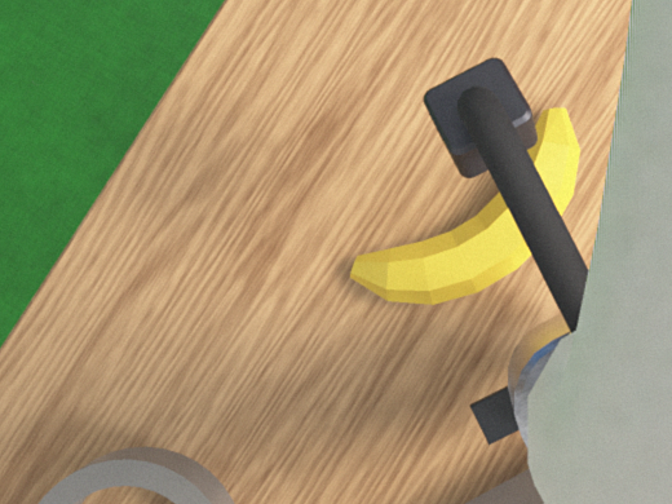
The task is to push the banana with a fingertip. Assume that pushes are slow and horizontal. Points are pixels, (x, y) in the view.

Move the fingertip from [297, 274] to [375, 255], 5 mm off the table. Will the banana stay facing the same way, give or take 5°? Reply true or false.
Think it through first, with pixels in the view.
In the view, it goes mostly right.
The center of mass is at [486, 229].
The push's line passes through the center of mass.
Pushing right, through the center of mass, slides it with almost no turn.
Answer: true
